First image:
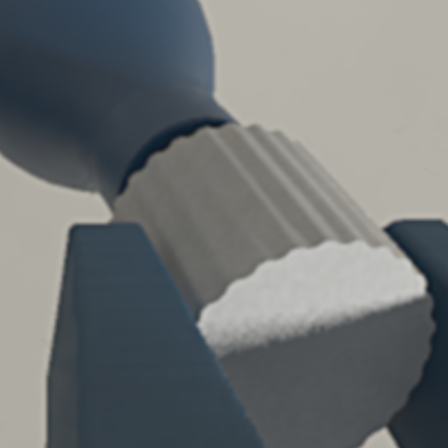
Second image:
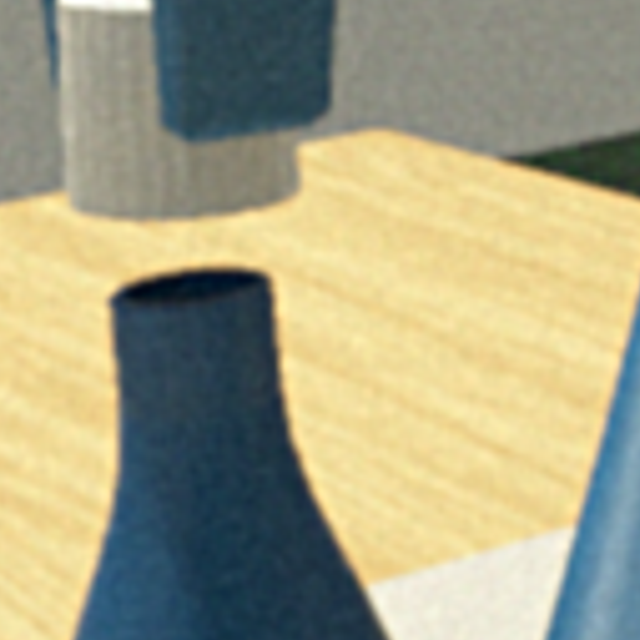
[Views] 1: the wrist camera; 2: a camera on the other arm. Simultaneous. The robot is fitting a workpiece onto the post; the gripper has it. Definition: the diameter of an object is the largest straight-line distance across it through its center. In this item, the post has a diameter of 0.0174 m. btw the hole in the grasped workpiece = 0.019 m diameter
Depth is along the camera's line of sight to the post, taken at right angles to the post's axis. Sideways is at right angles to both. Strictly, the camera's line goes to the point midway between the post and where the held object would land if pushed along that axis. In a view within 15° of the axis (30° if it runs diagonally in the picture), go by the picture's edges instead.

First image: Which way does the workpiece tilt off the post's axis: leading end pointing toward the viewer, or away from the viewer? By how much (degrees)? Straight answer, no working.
Toward, 1°
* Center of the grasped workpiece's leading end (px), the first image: [220, 238]
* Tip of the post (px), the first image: [196, 196]
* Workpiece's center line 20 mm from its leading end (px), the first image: [298, 363]
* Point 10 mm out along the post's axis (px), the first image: [230, 241]
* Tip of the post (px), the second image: [190, 286]
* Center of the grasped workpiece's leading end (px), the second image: [185, 196]
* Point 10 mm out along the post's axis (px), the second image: [181, 189]
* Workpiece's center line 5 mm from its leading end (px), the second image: [183, 148]
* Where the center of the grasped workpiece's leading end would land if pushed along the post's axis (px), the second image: [194, 287]
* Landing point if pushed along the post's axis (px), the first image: [188, 197]
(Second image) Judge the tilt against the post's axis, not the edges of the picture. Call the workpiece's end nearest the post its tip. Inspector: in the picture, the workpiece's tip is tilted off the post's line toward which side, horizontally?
Left
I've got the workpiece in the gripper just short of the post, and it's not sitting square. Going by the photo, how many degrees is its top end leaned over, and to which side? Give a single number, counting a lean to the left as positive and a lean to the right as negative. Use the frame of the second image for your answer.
-3°
